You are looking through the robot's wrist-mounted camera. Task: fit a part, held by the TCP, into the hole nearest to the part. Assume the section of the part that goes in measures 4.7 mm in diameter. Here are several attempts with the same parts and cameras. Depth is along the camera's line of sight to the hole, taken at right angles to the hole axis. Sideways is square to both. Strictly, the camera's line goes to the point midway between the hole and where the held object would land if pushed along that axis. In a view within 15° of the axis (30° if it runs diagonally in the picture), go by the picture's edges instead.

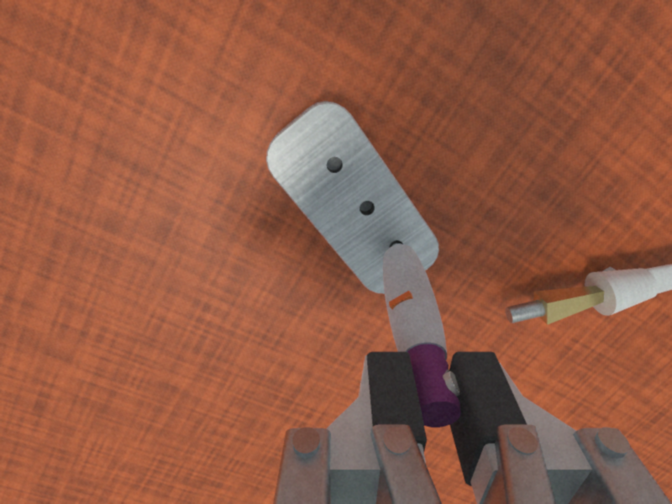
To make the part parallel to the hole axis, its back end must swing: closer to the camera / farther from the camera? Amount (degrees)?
Closer, 6°
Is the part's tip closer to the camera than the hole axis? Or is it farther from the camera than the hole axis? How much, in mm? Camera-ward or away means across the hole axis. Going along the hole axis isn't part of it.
0 mm
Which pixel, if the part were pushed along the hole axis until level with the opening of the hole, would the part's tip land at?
[396, 247]
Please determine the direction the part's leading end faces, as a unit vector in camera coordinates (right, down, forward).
[0.00, -0.55, 0.84]

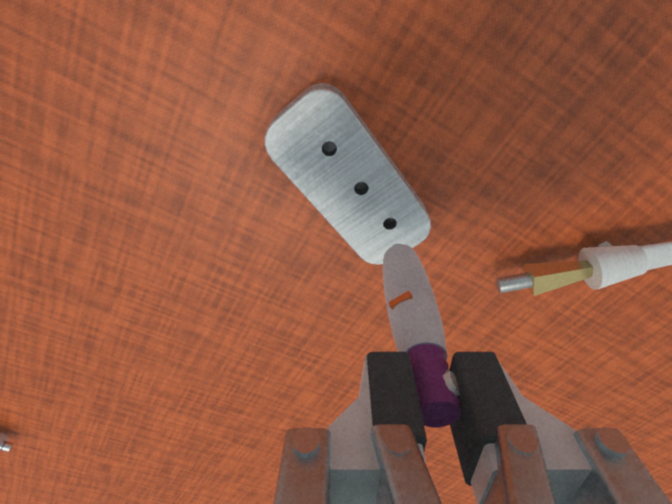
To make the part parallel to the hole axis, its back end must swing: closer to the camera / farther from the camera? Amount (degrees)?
0°
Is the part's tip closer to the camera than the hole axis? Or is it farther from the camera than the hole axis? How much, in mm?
Farther, 3 mm
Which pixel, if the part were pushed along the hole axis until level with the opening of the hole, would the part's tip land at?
[392, 229]
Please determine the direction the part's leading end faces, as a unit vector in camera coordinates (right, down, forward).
[0.00, -0.55, 0.84]

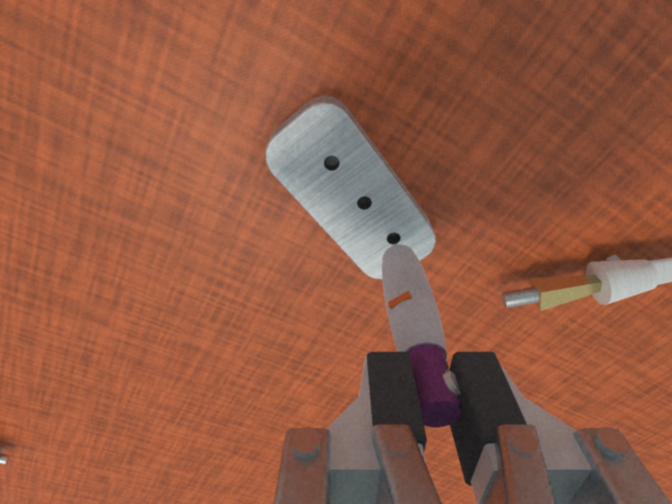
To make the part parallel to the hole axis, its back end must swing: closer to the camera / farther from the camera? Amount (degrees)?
0°
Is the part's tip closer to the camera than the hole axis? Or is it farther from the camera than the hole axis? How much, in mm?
0 mm
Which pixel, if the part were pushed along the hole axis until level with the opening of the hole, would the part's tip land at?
[393, 238]
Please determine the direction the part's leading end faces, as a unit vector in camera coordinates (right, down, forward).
[-0.01, -0.55, 0.84]

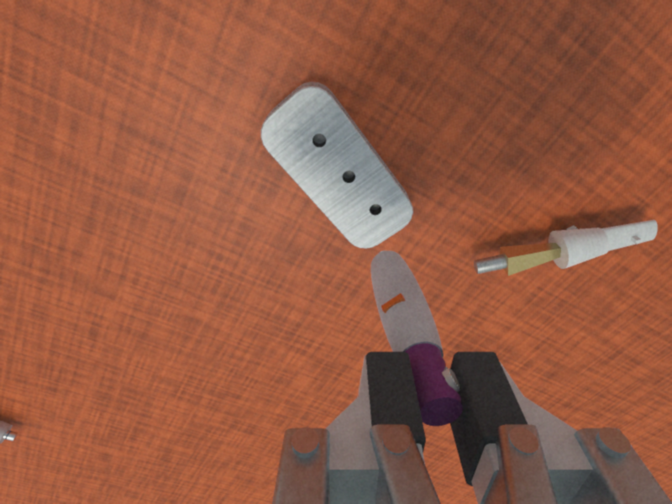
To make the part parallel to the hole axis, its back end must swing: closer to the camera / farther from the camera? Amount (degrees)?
Farther, 1°
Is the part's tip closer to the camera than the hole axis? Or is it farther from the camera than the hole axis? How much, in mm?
Farther, 4 mm
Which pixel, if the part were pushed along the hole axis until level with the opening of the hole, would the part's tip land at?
[374, 218]
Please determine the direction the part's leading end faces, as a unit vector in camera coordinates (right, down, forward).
[-0.08, -0.50, 0.86]

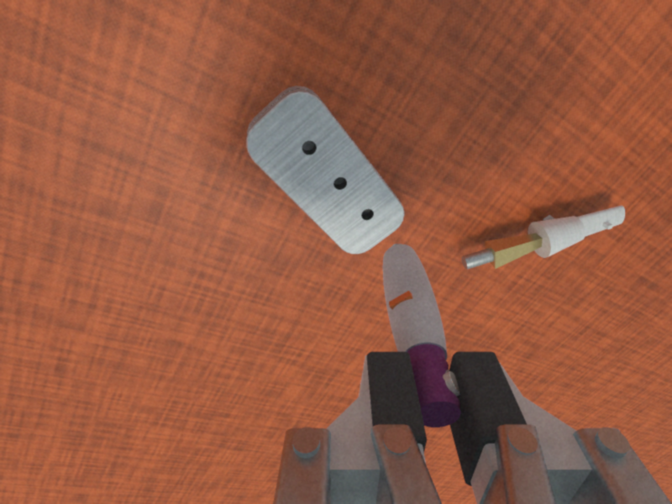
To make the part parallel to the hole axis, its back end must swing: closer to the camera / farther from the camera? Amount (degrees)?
Farther, 5°
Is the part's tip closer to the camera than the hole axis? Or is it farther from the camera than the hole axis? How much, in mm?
Farther, 2 mm
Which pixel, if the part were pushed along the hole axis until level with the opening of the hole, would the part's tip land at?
[378, 214]
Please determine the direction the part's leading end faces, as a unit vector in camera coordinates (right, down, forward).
[0.00, -0.55, 0.84]
